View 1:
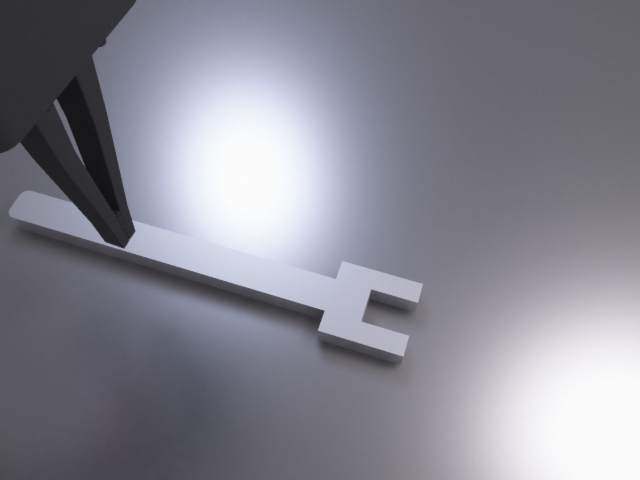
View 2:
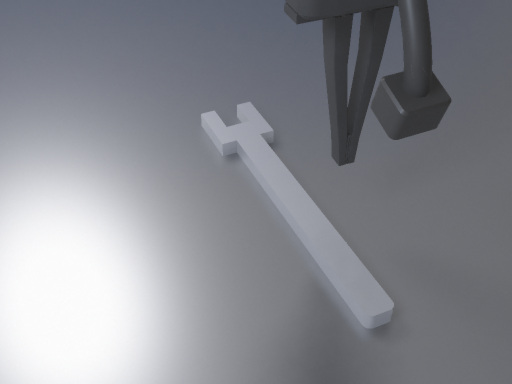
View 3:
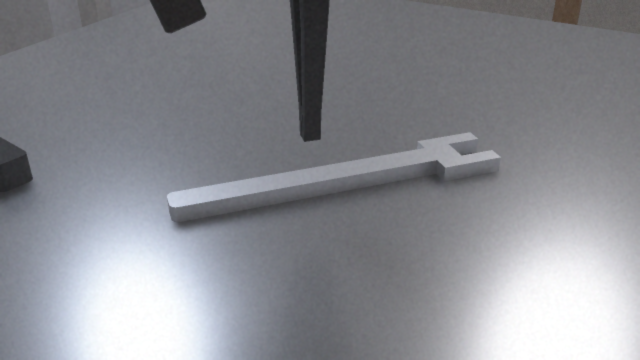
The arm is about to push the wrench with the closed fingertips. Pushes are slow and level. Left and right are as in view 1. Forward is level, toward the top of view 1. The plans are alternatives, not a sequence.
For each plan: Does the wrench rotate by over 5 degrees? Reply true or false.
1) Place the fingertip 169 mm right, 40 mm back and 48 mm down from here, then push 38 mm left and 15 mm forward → false
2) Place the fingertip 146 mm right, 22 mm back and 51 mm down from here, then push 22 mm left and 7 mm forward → false
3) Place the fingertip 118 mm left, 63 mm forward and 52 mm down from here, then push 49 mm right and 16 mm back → false
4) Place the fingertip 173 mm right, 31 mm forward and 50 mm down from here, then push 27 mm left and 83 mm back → true
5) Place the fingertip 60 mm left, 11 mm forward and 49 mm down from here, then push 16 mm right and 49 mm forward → true
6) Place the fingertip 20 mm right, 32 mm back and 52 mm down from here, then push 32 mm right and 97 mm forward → true
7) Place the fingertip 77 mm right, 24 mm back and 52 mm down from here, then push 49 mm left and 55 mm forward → false
